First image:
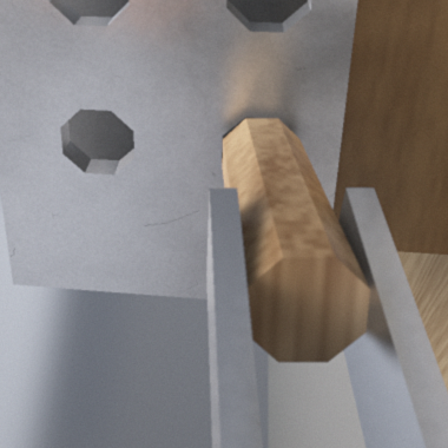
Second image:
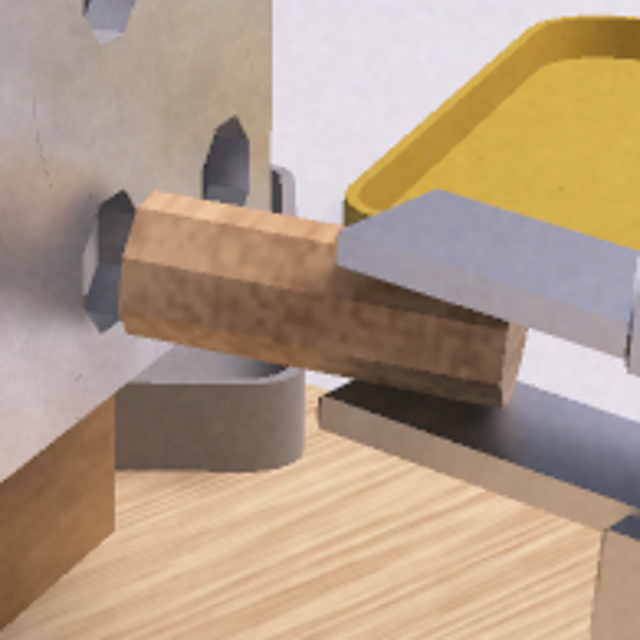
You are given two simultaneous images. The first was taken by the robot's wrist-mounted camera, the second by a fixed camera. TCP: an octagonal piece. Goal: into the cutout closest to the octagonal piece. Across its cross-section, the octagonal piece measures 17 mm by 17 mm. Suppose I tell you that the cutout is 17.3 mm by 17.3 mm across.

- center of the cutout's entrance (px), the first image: [259, 151]
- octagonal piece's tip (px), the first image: [260, 154]
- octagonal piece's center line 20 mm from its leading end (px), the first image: [274, 201]
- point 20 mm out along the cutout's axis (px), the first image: [263, 207]
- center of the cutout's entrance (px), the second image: [112, 261]
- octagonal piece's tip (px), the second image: [140, 262]
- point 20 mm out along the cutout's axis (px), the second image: [259, 282]
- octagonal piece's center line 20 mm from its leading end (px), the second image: [292, 291]
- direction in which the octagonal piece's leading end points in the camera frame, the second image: [-0.95, -0.15, 0.28]
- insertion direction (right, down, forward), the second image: [-0.91, -0.09, 0.41]
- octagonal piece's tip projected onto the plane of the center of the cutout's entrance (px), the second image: [116, 258]
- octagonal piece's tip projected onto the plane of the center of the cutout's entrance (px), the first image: [260, 146]

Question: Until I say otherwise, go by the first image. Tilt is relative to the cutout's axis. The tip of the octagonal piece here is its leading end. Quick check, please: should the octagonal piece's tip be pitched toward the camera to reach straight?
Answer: Yes

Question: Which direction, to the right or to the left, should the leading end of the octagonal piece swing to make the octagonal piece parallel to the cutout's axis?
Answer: right

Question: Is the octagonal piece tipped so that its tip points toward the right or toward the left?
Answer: Its tip points toward the left.

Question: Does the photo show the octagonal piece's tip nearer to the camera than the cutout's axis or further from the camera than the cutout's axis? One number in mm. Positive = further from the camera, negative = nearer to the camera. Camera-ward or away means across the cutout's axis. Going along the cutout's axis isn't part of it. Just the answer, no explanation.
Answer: -1.3

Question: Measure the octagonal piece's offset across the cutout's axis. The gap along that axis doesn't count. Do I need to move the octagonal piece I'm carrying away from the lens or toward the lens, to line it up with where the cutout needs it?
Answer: I need to move it away from the lens.

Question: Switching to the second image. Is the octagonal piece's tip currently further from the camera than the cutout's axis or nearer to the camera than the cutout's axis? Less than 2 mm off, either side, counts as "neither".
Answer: neither
